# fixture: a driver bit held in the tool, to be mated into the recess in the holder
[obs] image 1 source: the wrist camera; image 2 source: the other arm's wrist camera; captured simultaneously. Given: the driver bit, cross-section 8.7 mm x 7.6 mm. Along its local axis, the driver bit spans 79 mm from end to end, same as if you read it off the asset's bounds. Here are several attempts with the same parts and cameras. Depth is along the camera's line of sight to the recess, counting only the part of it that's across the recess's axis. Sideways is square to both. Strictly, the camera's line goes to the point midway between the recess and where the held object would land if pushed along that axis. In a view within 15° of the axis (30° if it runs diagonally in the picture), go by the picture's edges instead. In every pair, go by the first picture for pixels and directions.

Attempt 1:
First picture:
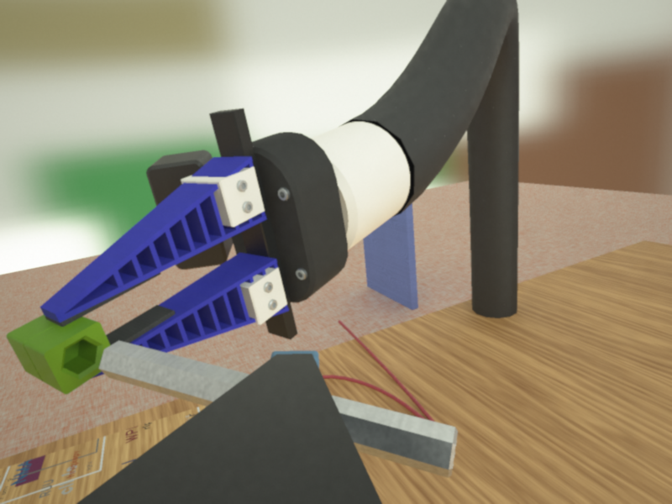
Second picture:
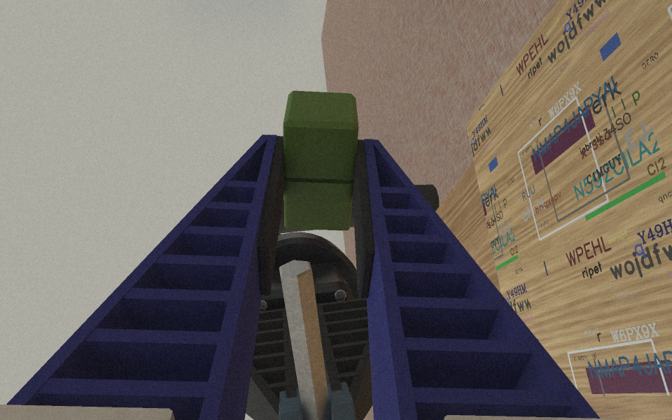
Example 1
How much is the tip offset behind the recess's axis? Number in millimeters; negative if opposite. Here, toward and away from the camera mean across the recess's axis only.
-4
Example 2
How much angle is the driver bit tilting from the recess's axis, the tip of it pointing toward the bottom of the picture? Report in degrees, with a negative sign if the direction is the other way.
6
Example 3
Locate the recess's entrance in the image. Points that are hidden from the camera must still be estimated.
(82, 357)
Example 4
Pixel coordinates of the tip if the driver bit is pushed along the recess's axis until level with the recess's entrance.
(75, 342)

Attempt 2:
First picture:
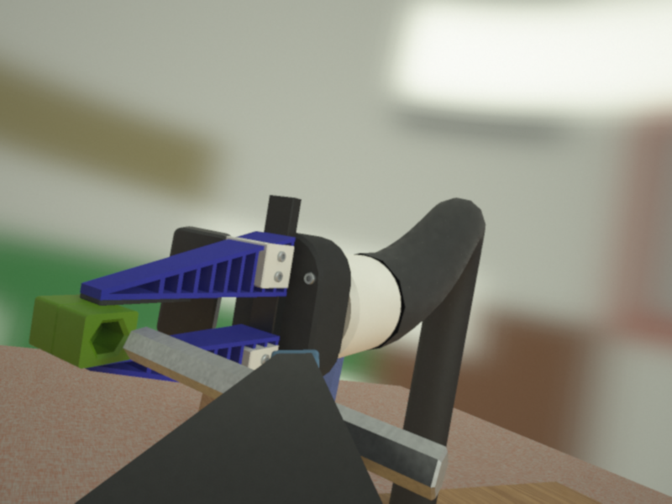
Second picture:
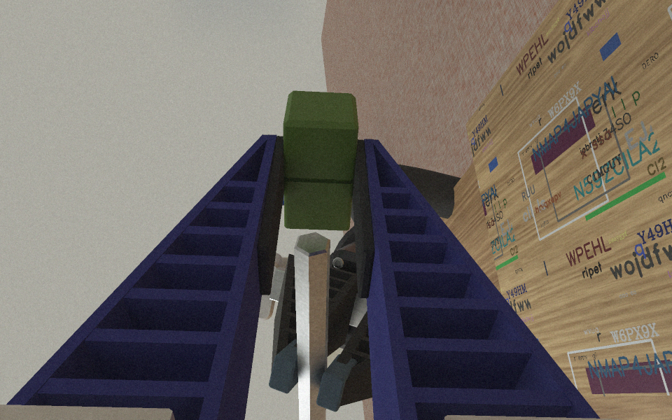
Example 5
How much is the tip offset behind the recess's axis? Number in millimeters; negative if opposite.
1
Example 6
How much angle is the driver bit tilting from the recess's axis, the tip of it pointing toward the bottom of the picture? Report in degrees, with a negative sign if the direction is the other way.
-1
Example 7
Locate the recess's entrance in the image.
(110, 338)
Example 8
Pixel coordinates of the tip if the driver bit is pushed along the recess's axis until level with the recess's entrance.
(116, 334)

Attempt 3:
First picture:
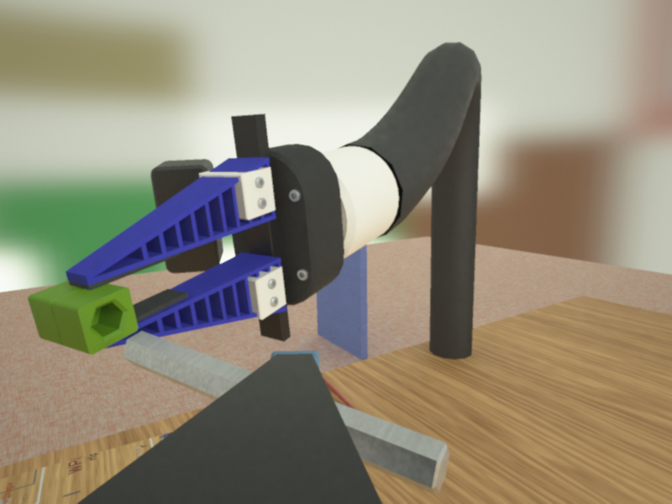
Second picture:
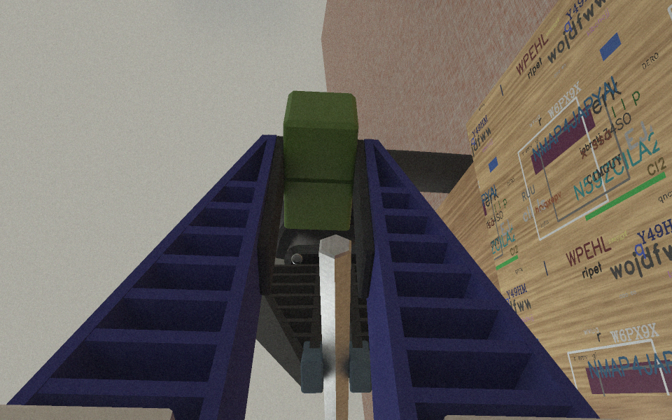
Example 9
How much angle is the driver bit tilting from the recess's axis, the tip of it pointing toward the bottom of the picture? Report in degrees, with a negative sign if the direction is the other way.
-4
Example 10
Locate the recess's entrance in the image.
(109, 320)
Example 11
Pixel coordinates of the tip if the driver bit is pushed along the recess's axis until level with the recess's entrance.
(106, 338)

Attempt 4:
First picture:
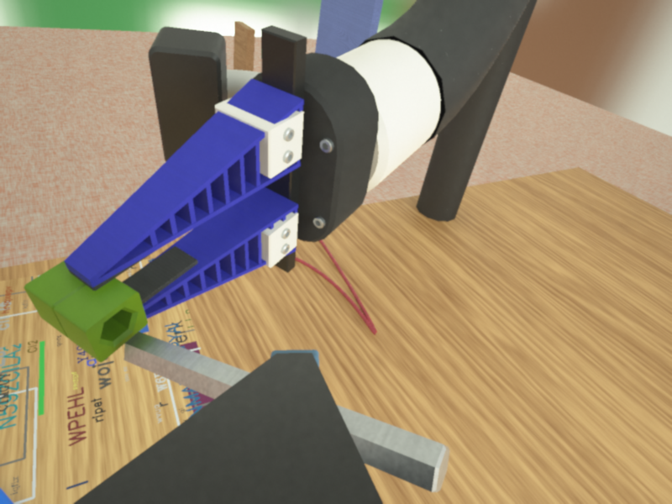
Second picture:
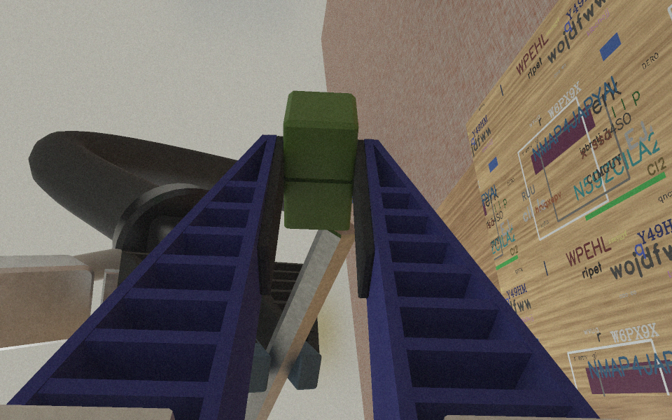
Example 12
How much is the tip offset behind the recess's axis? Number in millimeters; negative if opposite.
5
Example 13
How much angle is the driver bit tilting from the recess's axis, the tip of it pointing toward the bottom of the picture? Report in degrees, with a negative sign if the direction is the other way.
9
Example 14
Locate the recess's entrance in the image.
(119, 327)
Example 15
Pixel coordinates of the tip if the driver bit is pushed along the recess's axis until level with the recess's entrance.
(124, 339)

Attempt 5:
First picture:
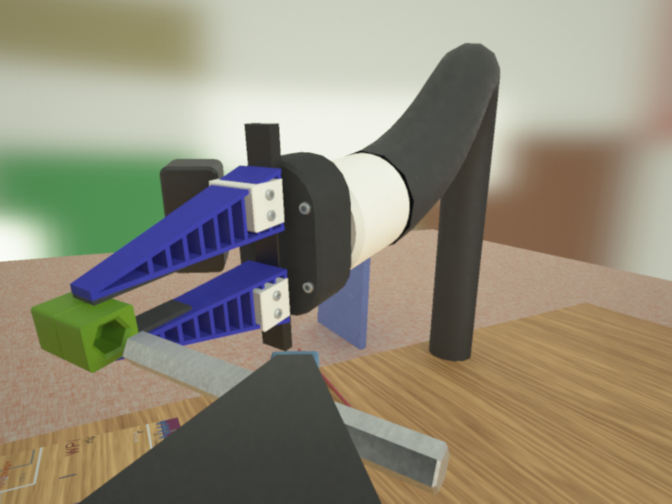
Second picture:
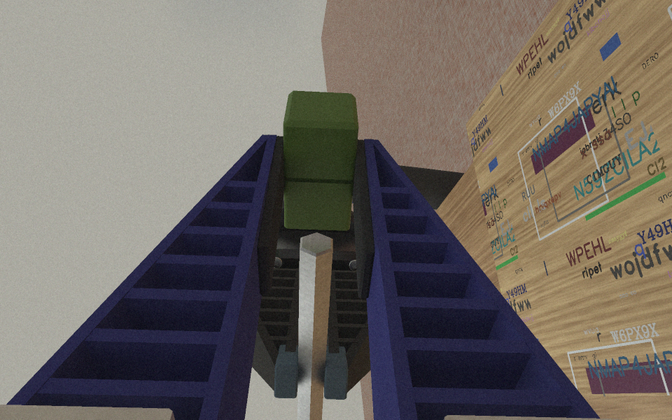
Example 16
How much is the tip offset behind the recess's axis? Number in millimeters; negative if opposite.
0
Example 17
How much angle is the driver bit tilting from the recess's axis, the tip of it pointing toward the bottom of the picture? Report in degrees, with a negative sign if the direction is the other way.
0
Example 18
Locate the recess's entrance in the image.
(112, 337)
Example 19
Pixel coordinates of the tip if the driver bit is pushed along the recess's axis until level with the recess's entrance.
(112, 337)

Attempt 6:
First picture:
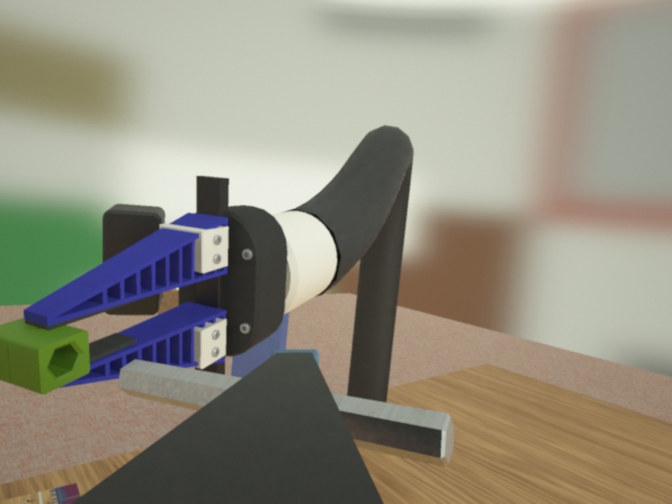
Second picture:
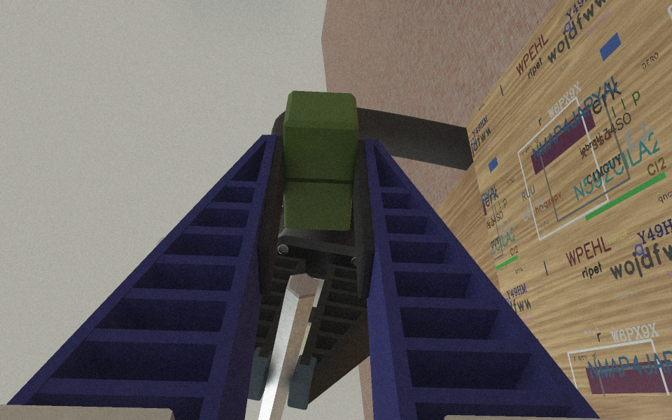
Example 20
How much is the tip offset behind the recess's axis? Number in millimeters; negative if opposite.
-4
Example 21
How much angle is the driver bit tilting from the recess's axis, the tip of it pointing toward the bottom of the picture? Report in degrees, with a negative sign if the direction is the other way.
3
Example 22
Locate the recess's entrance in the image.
(65, 361)
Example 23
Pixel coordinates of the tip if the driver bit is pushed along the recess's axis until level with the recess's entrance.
(56, 354)
